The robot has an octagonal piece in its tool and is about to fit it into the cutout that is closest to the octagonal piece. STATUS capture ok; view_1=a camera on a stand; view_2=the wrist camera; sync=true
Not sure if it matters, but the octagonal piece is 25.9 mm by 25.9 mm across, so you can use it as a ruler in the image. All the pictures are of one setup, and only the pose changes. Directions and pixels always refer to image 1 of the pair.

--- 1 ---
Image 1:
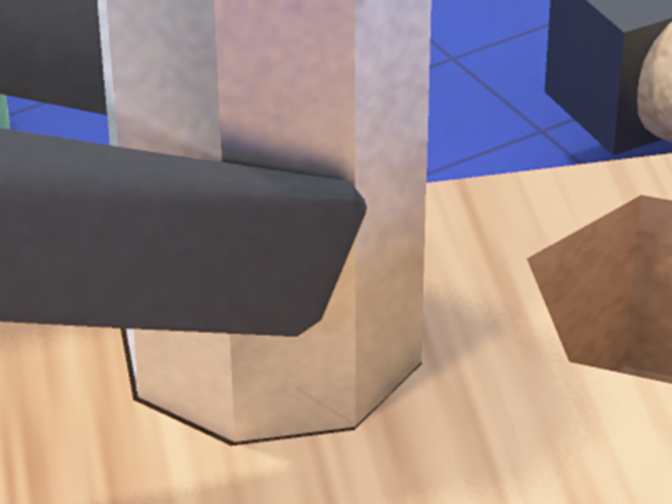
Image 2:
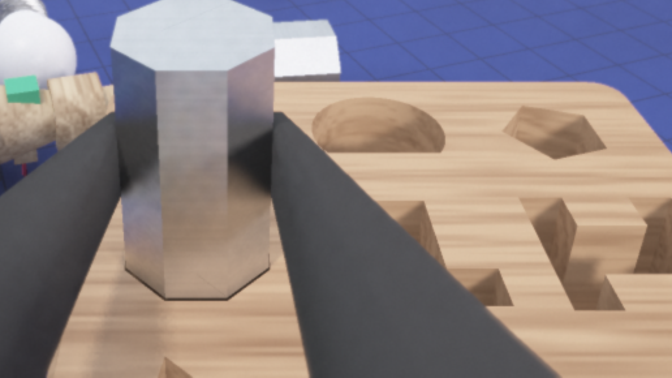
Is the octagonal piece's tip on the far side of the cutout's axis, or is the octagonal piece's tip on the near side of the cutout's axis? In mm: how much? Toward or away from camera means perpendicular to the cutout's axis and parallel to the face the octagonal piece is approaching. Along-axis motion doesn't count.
0.0 mm
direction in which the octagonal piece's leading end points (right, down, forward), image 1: [0.04, 0.75, 0.66]

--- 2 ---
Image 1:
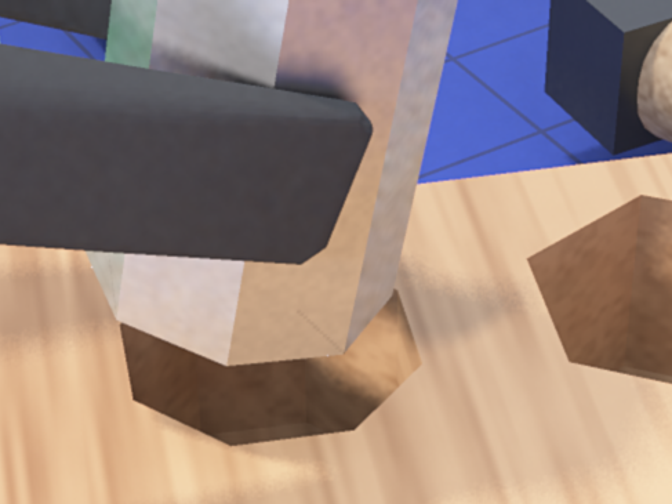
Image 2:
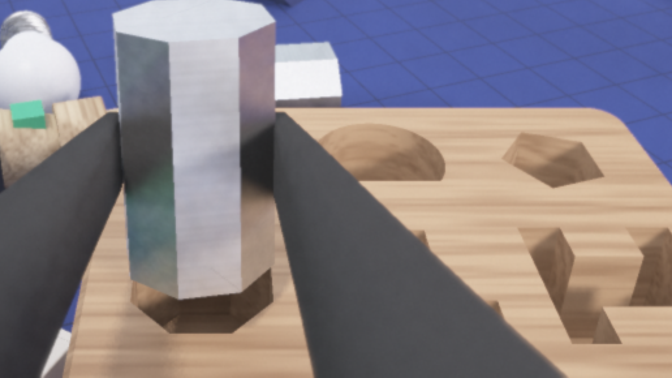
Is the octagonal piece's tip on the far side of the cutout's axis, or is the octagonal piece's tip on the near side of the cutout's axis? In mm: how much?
far side, 0.1 mm
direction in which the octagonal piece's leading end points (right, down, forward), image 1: [-0.13, 0.77, 0.62]

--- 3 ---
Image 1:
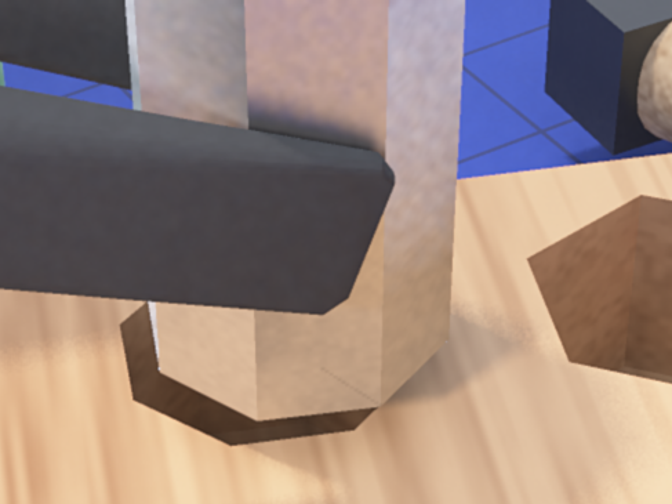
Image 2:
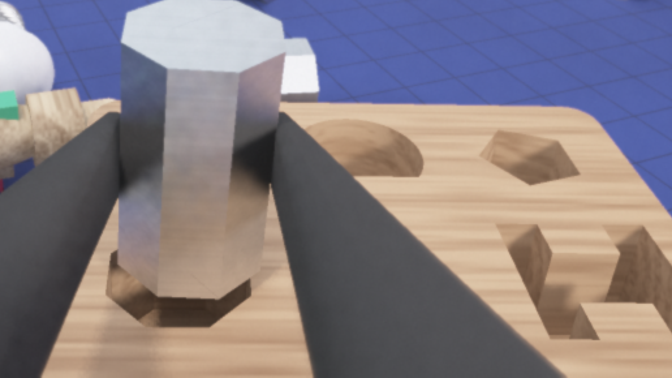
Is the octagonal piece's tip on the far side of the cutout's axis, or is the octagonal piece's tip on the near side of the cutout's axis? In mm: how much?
near side, 1.6 mm
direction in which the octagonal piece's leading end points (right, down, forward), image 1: [0.04, 0.73, 0.69]
